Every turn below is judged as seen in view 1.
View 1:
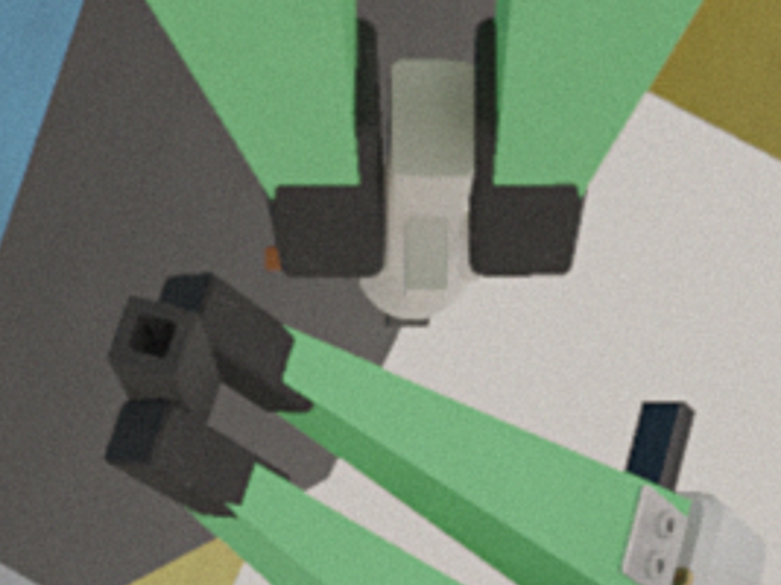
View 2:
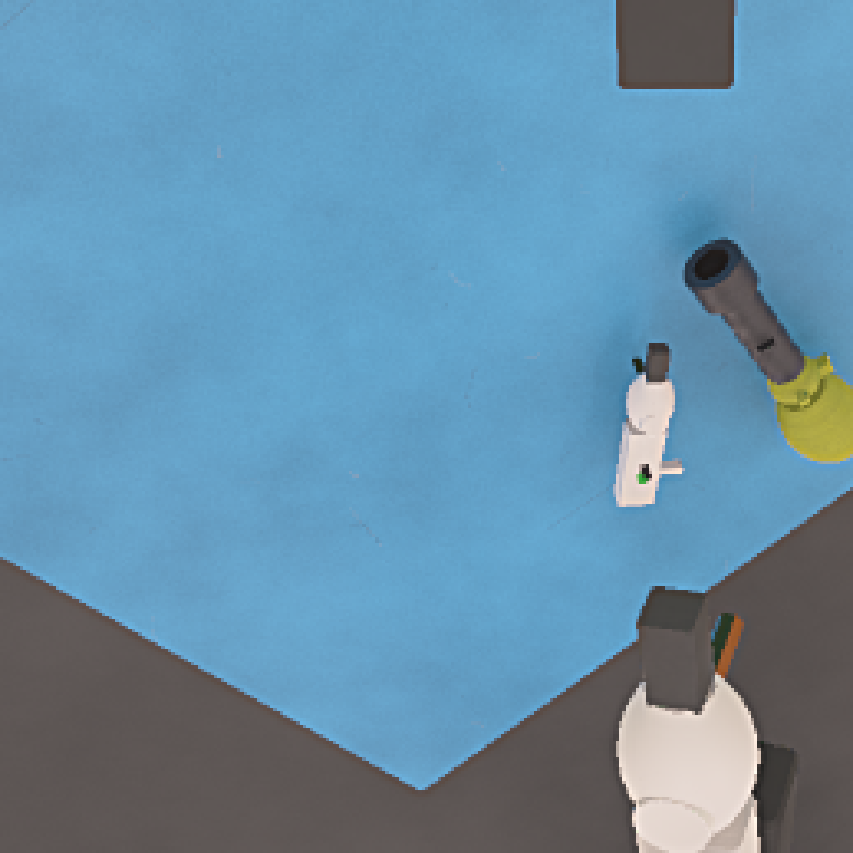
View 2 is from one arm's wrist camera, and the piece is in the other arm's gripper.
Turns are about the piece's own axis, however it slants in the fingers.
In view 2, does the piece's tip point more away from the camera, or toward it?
toward
